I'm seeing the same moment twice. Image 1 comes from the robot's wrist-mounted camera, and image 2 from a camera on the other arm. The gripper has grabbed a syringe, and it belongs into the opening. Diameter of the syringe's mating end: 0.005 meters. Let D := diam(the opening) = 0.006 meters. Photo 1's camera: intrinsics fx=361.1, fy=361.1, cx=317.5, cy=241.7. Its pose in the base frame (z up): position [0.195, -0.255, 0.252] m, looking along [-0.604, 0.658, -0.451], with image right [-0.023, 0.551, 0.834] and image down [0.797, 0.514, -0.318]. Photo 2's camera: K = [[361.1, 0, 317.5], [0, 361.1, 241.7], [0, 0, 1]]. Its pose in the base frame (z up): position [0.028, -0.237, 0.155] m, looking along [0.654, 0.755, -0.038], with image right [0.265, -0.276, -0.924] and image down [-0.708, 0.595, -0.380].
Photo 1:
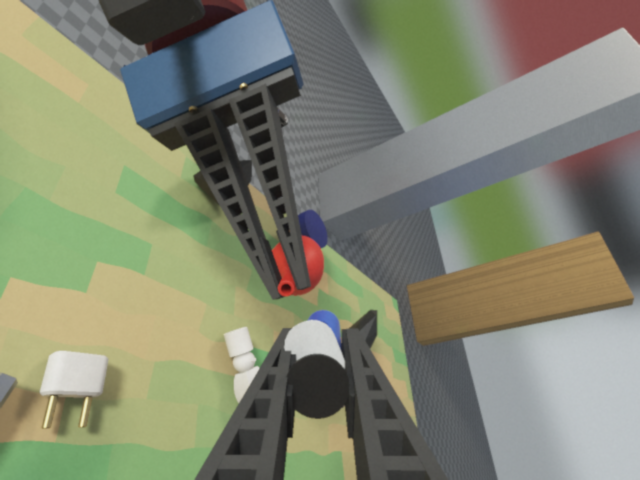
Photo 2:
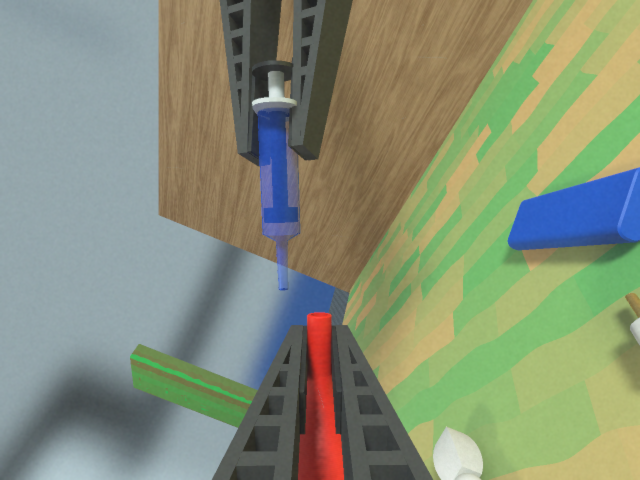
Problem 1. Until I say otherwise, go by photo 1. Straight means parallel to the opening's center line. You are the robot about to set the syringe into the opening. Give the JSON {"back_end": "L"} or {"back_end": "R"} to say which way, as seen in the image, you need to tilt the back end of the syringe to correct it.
{"back_end": "R"}
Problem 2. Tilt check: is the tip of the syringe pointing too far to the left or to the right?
right
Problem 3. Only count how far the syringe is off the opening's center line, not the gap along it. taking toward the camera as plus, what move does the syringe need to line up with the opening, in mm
+8.0 mm
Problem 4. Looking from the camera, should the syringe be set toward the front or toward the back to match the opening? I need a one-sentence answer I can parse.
It should be set toward the front.
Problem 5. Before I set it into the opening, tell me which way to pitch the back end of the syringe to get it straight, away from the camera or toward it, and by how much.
Away from the camera by 5°
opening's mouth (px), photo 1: (286, 288)
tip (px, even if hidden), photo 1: (324, 314)
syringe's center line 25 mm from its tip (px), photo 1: (323, 327)
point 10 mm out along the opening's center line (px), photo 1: (284, 293)
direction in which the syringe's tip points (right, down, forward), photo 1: [0.04, -0.04, 1.00]
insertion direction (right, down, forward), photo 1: [0.02, -0.13, 0.99]
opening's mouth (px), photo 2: (319, 314)
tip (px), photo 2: (283, 289)
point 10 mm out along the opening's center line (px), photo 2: (319, 287)
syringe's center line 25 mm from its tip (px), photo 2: (281, 229)
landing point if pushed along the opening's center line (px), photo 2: (283, 305)
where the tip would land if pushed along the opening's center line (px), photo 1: (324, 310)
